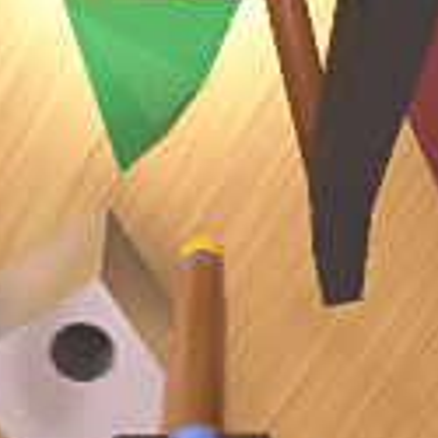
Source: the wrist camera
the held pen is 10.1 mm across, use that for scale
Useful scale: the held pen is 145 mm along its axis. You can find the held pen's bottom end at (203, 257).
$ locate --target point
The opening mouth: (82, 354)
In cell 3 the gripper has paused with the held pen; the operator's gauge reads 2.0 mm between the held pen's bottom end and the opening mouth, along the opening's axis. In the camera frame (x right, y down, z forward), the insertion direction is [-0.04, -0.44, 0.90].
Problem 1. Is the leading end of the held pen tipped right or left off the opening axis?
Right
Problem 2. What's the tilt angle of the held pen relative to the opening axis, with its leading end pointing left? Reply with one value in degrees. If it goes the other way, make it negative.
-2
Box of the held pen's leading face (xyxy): [184, 239, 221, 275]
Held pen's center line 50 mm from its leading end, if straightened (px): (209, 344)
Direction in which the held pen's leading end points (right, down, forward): [0.00, -0.33, 0.95]
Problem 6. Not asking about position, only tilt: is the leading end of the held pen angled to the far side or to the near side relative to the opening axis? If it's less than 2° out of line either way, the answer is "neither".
Far side
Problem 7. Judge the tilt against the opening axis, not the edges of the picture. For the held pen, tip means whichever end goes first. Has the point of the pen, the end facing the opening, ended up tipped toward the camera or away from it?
Away from it
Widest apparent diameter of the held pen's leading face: 37 px
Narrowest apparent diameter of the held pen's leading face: 36 px
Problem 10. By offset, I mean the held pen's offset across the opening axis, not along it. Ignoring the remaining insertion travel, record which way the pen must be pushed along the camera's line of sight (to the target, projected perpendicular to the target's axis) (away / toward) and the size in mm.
Away, 25 mm
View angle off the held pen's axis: 12°
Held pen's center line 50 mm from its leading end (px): (200, 312)
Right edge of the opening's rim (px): (113, 356)
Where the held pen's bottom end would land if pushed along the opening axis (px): (202, 254)
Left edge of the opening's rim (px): (51, 353)
